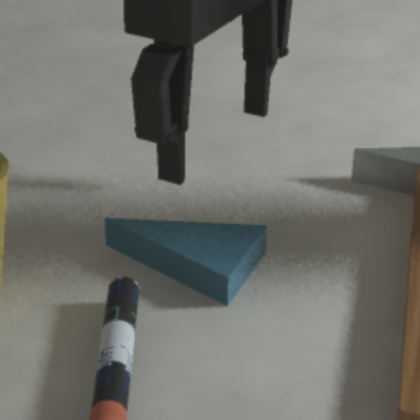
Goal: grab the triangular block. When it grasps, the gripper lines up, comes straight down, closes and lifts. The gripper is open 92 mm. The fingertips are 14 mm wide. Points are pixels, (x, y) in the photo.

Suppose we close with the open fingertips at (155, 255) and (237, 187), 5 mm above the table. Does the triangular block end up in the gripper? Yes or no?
No
